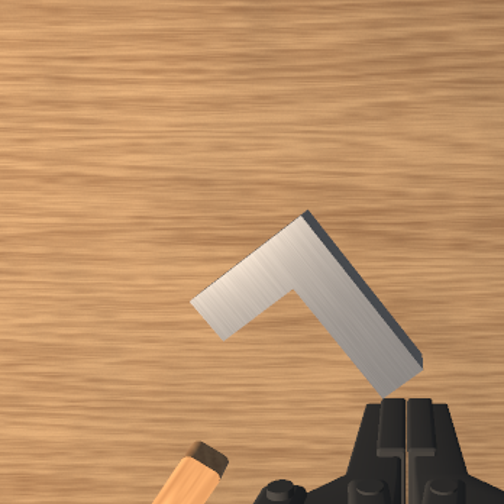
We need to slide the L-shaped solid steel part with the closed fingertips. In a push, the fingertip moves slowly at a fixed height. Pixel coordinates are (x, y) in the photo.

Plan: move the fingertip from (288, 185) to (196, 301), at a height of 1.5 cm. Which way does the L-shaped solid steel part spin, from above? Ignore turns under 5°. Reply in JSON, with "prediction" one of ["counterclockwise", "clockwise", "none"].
{"prediction": "counterclockwise"}
